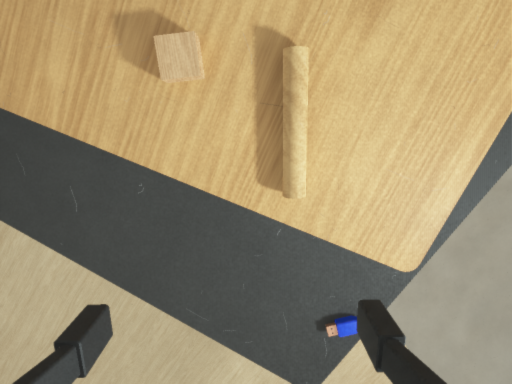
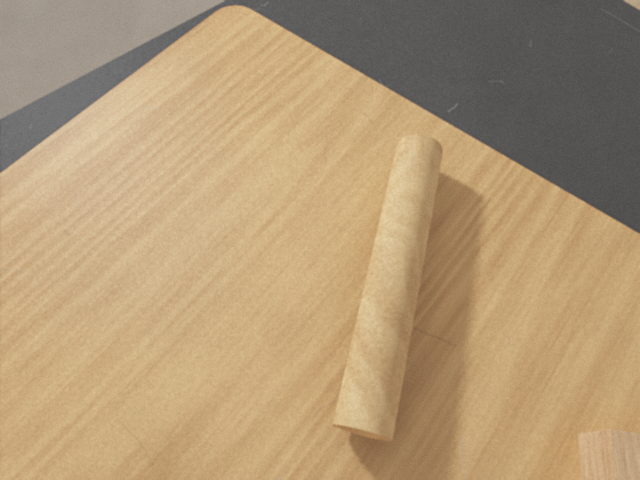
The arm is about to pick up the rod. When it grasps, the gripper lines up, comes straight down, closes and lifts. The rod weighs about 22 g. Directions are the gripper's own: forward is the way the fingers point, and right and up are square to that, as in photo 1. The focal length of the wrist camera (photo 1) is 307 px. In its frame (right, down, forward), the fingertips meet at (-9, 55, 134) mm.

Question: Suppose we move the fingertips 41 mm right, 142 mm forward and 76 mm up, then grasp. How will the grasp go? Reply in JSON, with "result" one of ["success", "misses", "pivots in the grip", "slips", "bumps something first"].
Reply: {"result": "success"}

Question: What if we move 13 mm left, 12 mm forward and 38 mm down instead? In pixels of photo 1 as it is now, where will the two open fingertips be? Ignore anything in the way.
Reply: (105, 371) and (317, 368)

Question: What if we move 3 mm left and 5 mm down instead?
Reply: (106, 330) and (349, 326)

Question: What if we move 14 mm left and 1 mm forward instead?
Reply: (80, 319) and (323, 315)

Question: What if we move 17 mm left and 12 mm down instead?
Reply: (77, 344) and (317, 340)
